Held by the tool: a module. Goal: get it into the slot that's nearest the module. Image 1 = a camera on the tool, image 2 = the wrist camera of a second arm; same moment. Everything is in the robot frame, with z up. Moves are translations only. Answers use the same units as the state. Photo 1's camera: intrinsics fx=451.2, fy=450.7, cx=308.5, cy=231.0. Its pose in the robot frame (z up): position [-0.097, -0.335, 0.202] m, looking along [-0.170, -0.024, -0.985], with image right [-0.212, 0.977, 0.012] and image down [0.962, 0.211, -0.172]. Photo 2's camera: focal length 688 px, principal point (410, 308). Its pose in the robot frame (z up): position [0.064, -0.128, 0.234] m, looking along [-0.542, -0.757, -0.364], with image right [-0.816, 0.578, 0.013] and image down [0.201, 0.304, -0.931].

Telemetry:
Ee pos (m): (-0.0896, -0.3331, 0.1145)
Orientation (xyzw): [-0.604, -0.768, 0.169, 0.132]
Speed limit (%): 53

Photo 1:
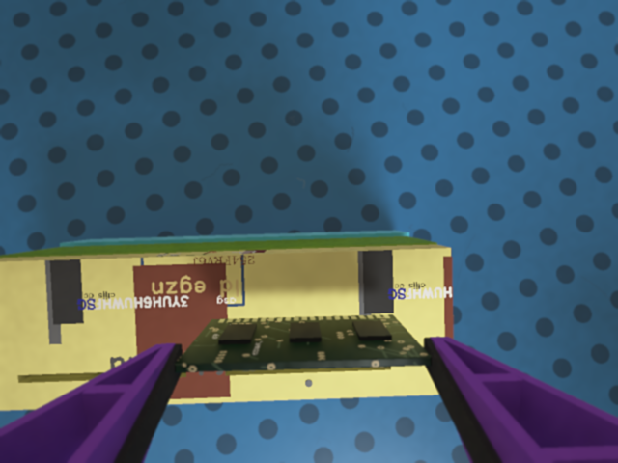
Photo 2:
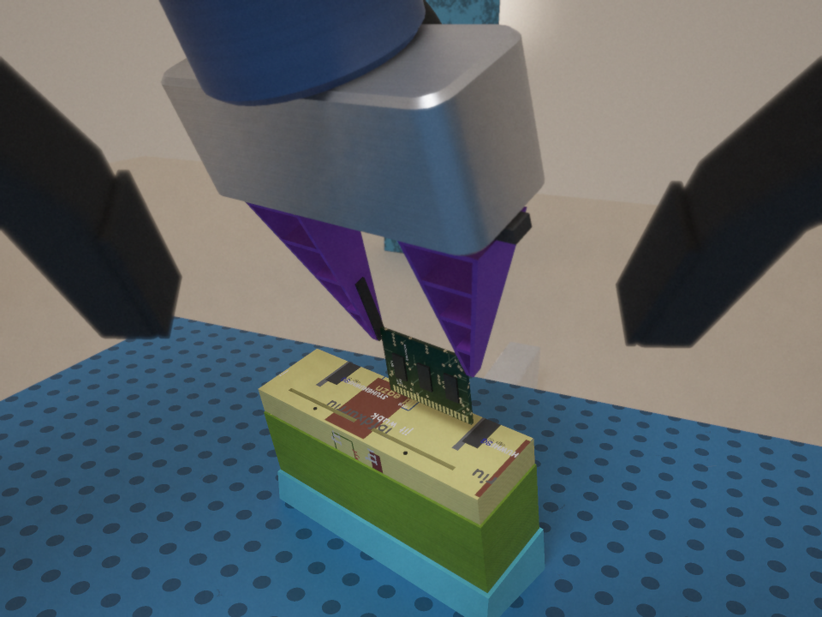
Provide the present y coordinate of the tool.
-0.3331
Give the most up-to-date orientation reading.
[-0.604, -0.768, 0.169, 0.132]
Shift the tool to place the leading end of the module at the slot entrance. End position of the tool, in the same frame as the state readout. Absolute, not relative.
(-0.0767, -0.3288, 0.1004)
